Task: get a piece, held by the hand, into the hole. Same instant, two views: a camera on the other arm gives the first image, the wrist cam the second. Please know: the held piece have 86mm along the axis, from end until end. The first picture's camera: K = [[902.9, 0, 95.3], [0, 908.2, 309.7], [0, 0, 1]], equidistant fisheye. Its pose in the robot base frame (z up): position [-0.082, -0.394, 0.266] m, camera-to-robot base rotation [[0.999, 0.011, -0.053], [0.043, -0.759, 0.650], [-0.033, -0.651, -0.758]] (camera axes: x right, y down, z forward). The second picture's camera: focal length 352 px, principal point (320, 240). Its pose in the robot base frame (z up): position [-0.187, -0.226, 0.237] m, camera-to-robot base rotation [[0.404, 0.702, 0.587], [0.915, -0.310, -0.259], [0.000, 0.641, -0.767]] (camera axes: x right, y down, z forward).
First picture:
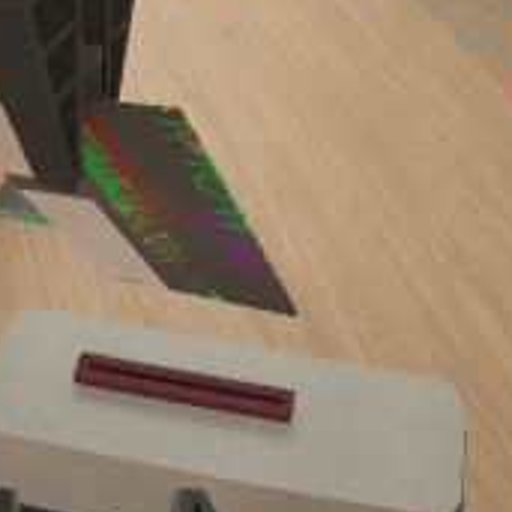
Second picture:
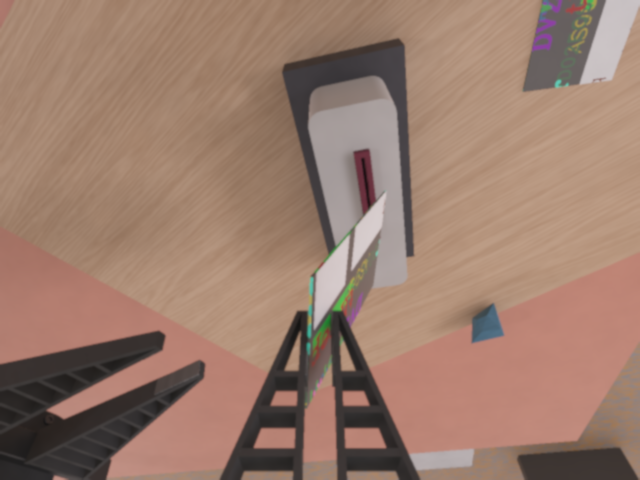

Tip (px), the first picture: (197, 294)
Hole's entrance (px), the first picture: (184, 382)
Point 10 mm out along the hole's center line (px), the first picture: (186, 360)
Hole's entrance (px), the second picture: (368, 200)
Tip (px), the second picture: (378, 240)
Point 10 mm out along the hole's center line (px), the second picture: (370, 210)
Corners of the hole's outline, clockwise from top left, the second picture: (360, 159), (364, 159), (374, 235), (371, 235)
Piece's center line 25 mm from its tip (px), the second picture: (364, 262)
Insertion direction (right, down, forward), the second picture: [0.00, -0.64, 0.77]
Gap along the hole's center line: 35.4 mm
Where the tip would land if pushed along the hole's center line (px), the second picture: (371, 202)
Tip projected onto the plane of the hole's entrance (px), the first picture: (190, 379)

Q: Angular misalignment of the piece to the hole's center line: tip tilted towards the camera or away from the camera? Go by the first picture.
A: Away

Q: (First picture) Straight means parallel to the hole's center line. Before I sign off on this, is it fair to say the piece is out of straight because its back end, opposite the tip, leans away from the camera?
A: No

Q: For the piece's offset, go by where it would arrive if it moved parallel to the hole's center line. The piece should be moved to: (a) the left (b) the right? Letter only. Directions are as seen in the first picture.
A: a

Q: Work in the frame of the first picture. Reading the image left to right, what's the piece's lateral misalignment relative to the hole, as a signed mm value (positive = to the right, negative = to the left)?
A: +1.6 mm

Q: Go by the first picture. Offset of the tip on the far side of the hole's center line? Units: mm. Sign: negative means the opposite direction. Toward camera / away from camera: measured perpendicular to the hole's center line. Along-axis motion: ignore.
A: 1.2

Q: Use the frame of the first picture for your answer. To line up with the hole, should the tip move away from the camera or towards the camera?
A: Towards

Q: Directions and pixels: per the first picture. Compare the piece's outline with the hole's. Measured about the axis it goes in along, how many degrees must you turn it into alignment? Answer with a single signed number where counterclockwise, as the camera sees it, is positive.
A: +12 degrees

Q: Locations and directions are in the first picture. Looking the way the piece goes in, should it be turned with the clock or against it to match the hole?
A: Against it

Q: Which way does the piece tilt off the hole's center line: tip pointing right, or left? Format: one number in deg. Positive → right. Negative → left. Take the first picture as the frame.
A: 20

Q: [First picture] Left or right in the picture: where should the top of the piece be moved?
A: Right
